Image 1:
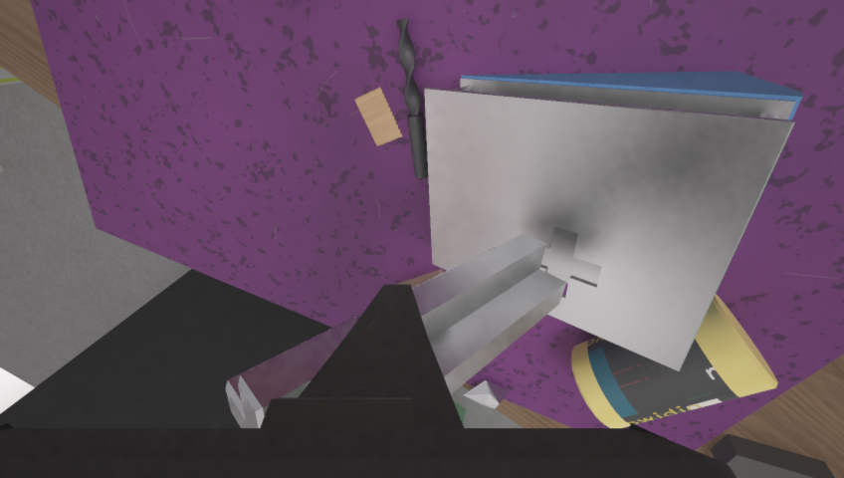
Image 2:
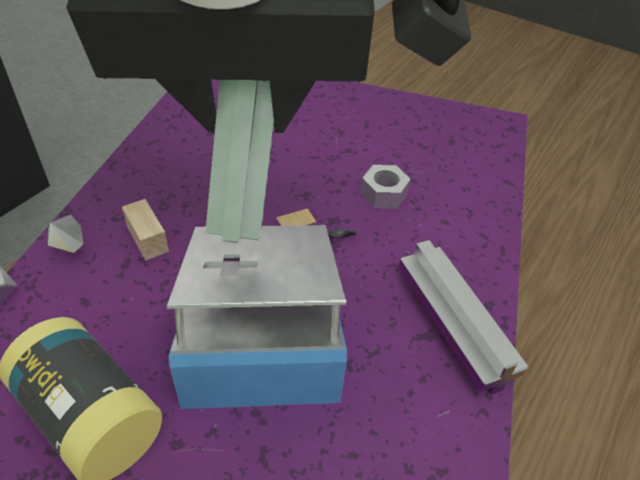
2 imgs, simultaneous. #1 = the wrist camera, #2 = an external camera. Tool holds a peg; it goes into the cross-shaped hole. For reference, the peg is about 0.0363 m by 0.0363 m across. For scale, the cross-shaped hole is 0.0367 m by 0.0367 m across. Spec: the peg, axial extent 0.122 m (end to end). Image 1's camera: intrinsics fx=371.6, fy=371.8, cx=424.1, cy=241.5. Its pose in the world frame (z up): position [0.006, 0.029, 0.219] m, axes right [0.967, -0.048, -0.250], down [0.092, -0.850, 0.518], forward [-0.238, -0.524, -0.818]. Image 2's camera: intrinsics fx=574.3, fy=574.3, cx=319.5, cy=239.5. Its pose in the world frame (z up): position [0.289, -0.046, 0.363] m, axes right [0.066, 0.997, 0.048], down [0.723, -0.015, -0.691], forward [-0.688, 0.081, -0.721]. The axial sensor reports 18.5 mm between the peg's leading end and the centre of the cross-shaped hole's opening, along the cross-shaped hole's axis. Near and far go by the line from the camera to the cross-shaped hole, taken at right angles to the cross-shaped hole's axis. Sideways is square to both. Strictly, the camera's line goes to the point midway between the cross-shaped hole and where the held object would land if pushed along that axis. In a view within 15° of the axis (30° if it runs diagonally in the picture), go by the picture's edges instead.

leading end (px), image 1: [526, 273]
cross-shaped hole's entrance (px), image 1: [559, 263]
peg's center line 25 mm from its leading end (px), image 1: [494, 293]
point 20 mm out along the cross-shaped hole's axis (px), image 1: [540, 284]
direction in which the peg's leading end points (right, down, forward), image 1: [0.71, -0.28, 0.65]
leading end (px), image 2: [233, 235]
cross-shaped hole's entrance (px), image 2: [230, 264]
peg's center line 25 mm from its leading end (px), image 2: [237, 199]
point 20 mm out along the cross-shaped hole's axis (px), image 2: [229, 237]
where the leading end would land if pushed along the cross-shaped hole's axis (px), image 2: [234, 260]
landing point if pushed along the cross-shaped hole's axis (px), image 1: [544, 254]
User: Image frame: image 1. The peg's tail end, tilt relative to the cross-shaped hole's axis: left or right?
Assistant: left
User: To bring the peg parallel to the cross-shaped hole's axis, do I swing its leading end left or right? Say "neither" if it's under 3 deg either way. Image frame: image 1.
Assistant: left
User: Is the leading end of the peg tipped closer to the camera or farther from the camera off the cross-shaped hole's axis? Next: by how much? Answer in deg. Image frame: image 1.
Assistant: 5 deg farther
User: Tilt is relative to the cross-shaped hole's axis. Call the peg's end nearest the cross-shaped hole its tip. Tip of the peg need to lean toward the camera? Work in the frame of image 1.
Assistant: Yes
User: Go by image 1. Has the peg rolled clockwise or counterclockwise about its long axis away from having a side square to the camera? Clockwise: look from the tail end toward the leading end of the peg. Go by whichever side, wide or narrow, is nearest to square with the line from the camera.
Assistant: counterclockwise
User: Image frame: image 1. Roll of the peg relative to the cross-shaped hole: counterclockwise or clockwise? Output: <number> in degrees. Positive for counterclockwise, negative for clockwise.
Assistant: -4
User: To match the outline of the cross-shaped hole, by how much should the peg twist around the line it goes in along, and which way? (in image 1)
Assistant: Anticlockwise, 4°.
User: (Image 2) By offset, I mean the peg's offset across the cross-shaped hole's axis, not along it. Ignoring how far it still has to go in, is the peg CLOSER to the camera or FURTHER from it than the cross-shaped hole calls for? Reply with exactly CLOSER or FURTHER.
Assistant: FURTHER
